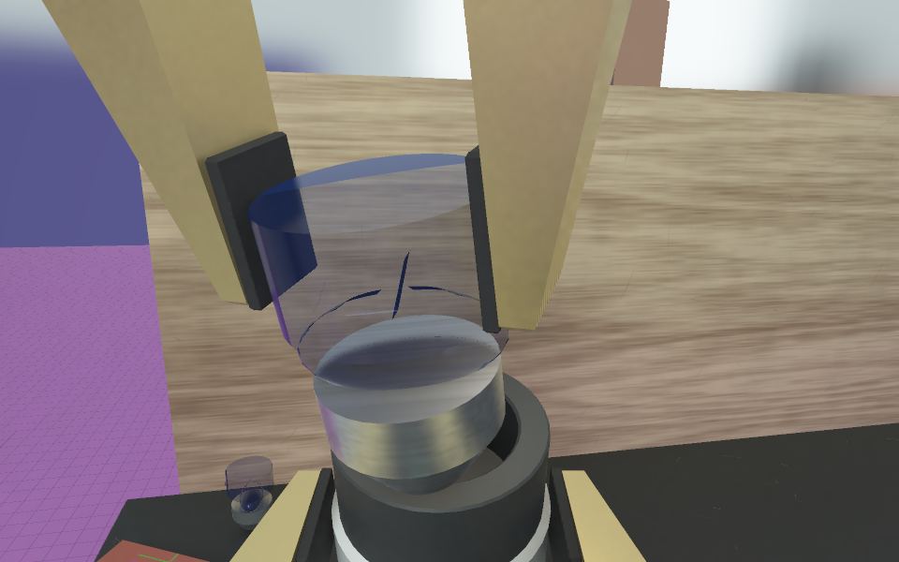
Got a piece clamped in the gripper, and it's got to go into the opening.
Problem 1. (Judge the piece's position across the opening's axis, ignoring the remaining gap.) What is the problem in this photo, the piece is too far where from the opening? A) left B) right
A

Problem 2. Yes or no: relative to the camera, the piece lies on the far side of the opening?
No

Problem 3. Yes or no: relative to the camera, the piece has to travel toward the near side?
No

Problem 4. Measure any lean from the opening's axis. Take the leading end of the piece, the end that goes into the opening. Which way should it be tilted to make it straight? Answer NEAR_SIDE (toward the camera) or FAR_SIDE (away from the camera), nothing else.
FAR_SIDE

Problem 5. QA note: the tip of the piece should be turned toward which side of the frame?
Left

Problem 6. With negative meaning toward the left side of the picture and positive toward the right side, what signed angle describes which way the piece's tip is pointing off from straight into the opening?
+6°

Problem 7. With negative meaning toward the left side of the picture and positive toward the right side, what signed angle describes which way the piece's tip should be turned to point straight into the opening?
-6°
